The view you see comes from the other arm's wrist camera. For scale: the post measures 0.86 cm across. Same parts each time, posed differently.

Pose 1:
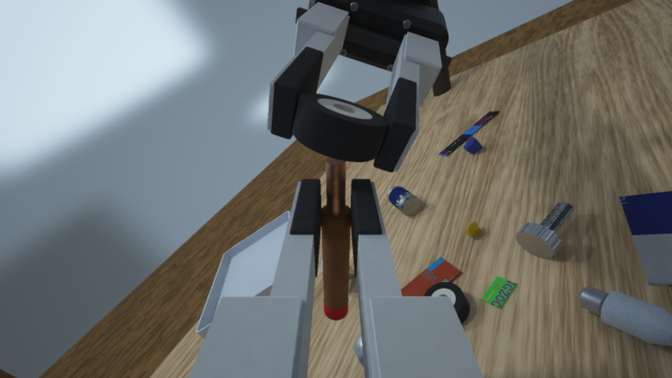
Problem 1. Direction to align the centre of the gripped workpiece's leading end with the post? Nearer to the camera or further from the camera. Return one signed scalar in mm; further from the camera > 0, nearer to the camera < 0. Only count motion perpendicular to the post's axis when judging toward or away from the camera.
3
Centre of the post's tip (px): [335, 160]
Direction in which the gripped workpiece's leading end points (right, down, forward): [-0.28, 0.85, 0.45]

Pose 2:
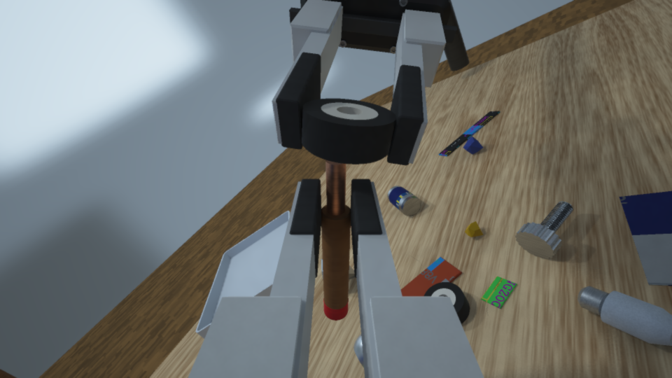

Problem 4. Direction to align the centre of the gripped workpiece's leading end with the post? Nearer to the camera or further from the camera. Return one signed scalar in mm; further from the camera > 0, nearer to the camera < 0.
3
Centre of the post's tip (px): [335, 160]
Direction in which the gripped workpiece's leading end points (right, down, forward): [-0.10, 0.85, 0.52]

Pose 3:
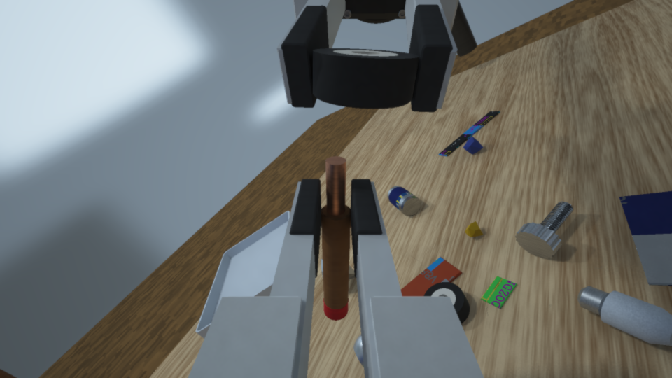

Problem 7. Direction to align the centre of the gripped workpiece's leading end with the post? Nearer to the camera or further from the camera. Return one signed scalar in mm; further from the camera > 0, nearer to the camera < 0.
6
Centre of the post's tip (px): [335, 160]
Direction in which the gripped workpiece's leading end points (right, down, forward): [-0.04, 0.86, 0.51]

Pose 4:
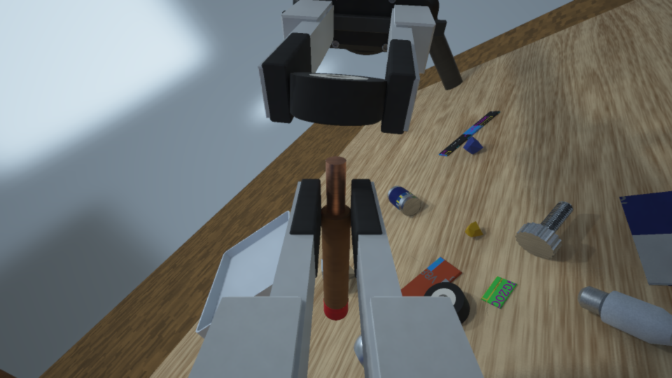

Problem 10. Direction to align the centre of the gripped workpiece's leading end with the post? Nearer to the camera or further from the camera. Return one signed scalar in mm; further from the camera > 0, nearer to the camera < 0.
2
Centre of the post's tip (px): [335, 160]
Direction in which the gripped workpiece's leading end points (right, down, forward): [-0.07, 0.90, 0.42]
